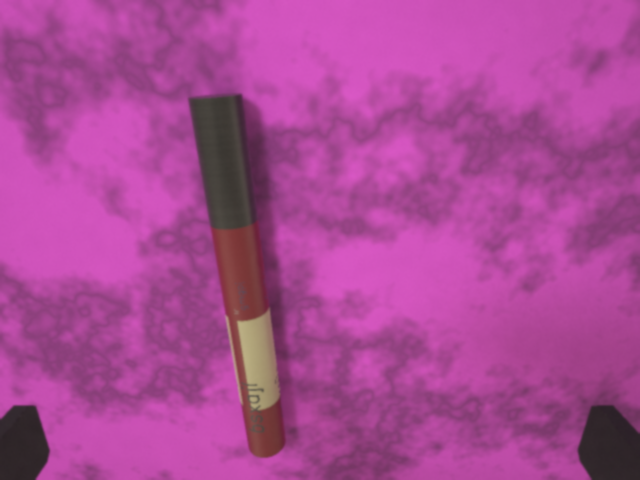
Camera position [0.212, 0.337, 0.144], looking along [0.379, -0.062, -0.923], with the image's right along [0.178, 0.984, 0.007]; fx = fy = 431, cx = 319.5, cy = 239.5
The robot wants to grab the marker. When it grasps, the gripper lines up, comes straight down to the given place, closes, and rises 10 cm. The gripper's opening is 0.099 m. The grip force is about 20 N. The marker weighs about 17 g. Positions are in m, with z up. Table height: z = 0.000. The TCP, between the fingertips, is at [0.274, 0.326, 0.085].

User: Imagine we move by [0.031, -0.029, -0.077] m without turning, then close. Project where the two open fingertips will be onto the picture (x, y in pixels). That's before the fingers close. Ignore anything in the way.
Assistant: [124, 339] and [386, 339]

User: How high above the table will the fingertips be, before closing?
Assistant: 0.008 m

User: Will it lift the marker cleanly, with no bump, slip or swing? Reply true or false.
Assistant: true
